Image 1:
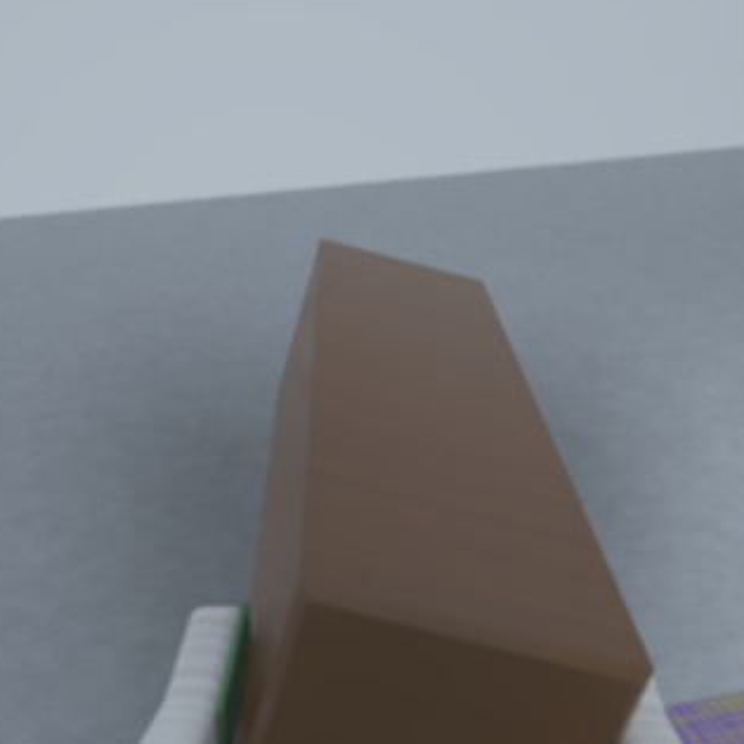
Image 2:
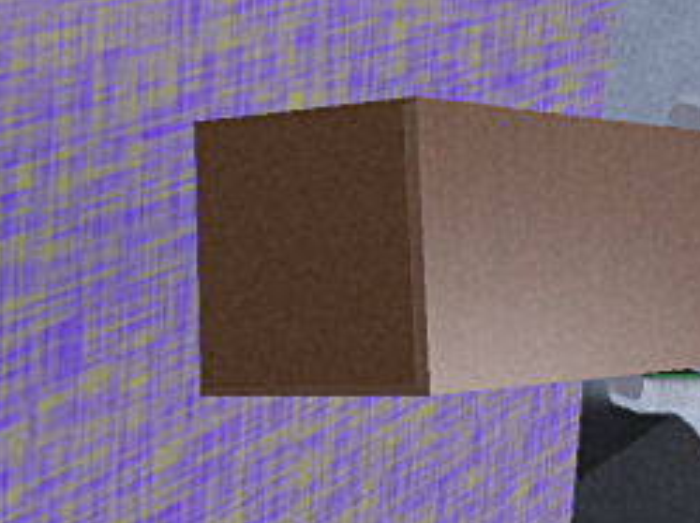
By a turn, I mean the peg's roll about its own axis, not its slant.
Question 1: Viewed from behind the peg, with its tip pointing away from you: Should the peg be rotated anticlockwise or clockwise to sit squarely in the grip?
Anticlockwise
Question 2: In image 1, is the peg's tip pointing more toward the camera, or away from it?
Away
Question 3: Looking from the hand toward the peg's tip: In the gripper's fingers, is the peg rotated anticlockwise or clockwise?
Clockwise
